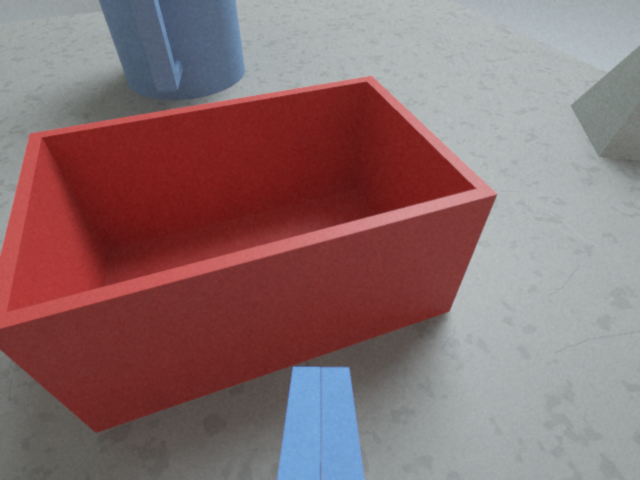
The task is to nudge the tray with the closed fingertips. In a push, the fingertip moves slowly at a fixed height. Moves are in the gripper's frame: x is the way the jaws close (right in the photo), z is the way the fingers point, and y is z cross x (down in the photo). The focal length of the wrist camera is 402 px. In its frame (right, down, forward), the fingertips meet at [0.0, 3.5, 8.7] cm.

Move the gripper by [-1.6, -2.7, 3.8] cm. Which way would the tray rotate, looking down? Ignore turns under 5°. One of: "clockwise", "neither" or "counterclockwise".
neither

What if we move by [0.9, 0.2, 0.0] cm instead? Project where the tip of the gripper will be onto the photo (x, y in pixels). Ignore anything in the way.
[363, 410]

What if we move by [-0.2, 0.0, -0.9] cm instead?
[310, 427]

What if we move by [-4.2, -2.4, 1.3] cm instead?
[144, 274]

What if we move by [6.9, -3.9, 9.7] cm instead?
[480, 191]

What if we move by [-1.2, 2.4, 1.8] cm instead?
[278, 442]
